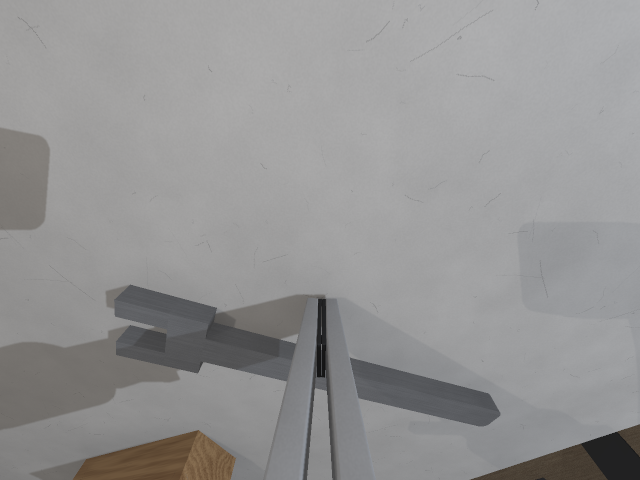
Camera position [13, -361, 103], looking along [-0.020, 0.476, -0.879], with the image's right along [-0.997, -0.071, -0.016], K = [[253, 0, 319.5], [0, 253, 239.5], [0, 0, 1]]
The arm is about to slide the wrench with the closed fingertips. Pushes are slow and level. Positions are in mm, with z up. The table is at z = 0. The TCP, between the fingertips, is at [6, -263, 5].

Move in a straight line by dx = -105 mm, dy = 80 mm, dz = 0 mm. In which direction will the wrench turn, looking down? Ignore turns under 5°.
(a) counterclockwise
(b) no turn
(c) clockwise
c
